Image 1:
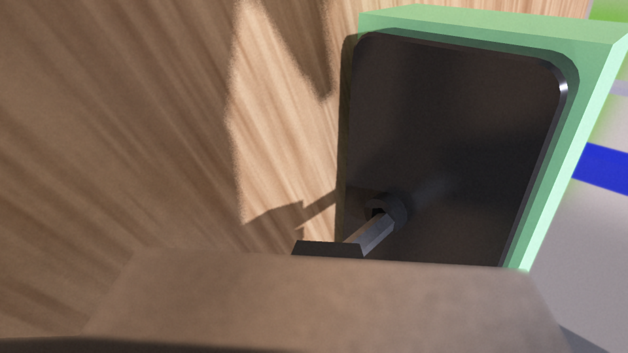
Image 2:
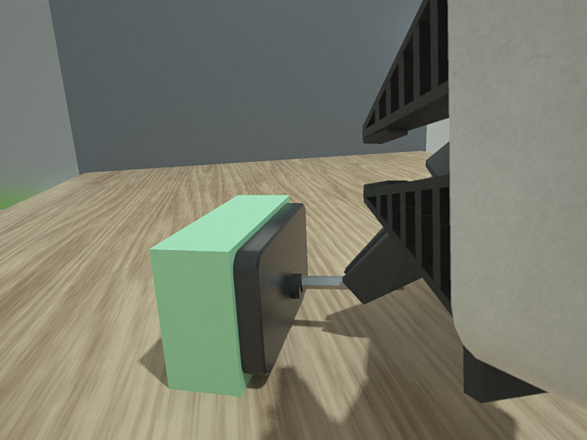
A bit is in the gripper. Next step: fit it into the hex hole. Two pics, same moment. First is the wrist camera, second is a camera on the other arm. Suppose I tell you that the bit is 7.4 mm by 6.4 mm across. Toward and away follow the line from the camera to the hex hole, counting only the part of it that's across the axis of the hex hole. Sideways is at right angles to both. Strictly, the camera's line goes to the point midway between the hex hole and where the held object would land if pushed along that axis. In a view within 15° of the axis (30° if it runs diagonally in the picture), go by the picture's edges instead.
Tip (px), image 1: [386, 221]
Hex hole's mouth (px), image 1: [380, 217]
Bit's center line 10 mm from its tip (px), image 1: [369, 235]
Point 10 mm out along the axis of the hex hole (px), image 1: [362, 231]
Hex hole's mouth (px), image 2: [301, 286]
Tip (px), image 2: [302, 282]
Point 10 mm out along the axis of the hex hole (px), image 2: [319, 287]
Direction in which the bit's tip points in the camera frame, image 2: [-0.97, 0.02, 0.23]
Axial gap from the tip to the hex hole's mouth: 0.3 mm
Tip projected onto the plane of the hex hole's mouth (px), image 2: [301, 282]
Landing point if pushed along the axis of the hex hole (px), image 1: [386, 220]
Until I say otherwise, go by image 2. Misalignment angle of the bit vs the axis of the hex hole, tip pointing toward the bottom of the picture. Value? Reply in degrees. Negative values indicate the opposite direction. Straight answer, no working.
2.0
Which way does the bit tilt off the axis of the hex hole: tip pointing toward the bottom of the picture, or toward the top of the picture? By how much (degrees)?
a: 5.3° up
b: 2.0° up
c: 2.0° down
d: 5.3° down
c
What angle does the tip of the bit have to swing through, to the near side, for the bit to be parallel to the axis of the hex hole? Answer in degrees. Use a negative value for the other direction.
1.0
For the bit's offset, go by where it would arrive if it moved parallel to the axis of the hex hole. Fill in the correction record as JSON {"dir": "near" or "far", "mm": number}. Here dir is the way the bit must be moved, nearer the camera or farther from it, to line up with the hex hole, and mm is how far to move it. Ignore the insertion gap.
{"dir": "far", "mm": 1.1}
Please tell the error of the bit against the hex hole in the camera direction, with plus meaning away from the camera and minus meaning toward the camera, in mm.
-1.1 mm
